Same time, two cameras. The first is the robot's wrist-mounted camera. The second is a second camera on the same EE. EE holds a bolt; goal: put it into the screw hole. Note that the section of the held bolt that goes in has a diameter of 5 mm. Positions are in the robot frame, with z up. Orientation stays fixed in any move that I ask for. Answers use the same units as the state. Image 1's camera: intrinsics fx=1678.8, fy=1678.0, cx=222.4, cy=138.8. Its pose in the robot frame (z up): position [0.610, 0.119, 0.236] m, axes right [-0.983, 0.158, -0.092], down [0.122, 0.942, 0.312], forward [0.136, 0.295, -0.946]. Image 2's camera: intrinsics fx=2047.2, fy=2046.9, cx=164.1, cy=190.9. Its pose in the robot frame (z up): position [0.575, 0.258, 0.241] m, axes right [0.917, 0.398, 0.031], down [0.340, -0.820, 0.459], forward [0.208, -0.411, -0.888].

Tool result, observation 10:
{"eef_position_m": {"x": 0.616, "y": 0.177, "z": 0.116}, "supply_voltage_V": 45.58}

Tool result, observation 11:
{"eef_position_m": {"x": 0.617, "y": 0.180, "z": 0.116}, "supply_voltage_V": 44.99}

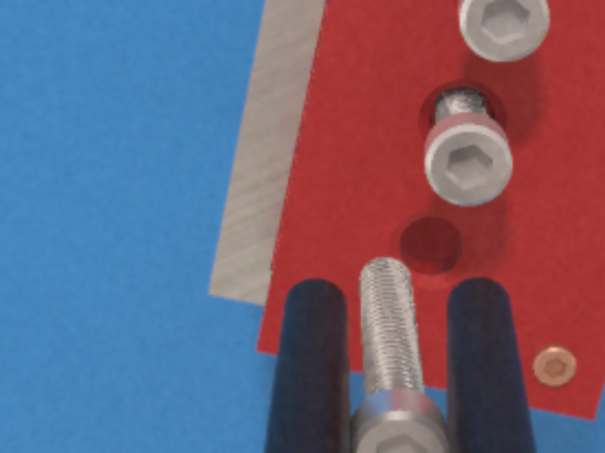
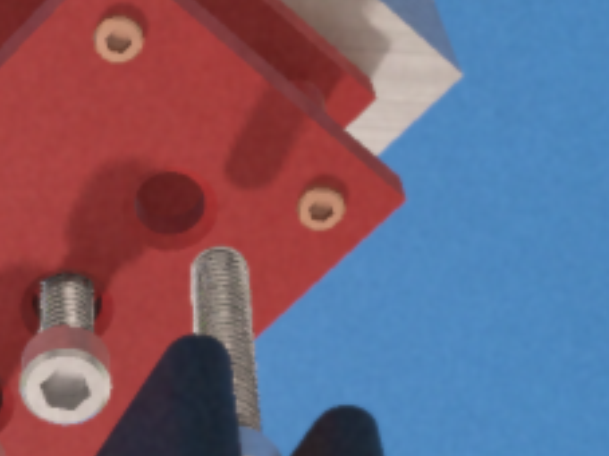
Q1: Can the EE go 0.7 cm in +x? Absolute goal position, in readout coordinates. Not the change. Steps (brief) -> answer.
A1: Now at {"x": 0.617, "y": 0.180, "z": 0.116}
Move by {"x": 0.007, "y": 0.000, "z": 0.000}
x: 0.617 + 0.007 = 0.624
y: 0.180 + 0.000 = 0.180
z: 0.116 + 0.000 = 0.116
Answer: {"x": 0.624, "y": 0.180, "z": 0.116}
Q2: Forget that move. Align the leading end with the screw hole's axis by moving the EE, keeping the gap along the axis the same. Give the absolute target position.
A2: {"x": 0.612, "y": 0.180, "z": 0.116}
